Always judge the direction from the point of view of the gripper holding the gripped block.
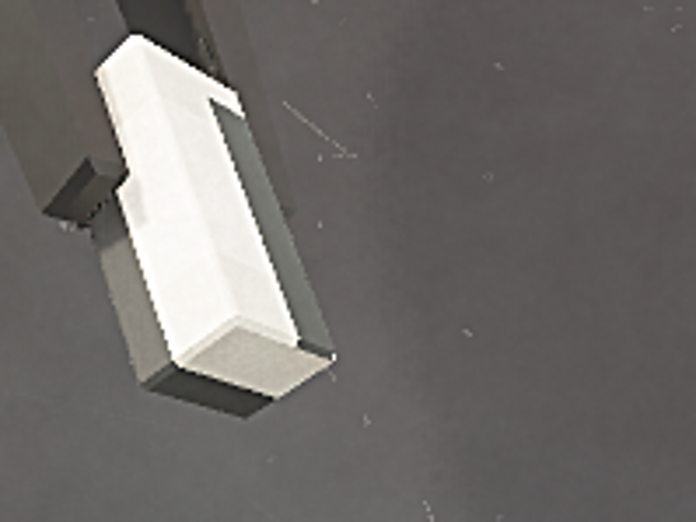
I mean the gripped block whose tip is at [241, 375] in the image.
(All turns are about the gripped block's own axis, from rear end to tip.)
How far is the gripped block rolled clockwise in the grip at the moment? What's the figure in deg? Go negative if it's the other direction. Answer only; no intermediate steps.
-10
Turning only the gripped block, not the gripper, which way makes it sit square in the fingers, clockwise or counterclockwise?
Clockwise
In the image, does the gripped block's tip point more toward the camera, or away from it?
Toward
